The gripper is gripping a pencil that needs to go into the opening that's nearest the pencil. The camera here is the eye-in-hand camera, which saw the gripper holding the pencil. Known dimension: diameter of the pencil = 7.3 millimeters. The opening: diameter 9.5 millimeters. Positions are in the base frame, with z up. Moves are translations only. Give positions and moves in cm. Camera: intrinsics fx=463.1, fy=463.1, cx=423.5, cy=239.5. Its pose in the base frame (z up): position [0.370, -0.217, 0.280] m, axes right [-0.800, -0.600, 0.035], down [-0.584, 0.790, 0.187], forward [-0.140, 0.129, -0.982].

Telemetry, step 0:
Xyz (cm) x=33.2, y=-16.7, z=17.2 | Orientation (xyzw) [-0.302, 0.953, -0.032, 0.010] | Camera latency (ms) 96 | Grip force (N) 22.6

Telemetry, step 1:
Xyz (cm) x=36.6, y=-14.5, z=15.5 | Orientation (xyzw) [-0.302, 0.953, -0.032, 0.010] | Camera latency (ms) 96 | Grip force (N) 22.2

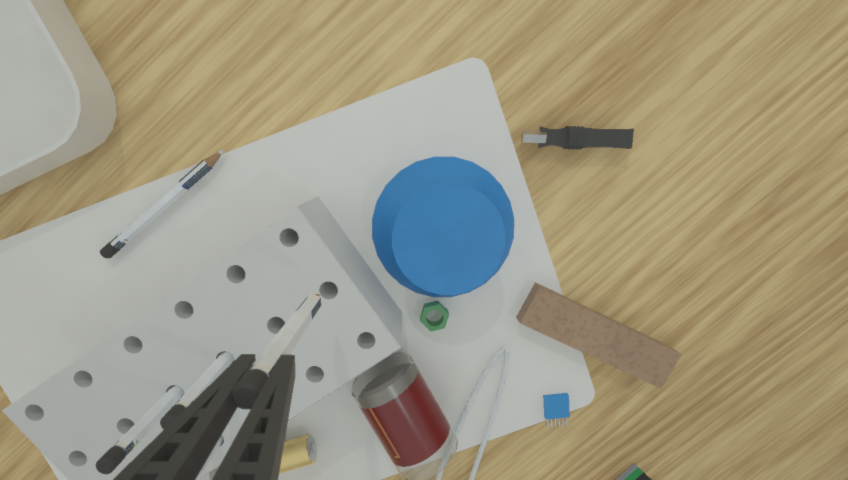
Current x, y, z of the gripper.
x=36.6, y=-14.5, z=15.5
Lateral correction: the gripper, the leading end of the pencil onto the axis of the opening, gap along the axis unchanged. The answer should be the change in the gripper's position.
x=-0.3, y=0.4, z=0.0
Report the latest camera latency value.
96 ms
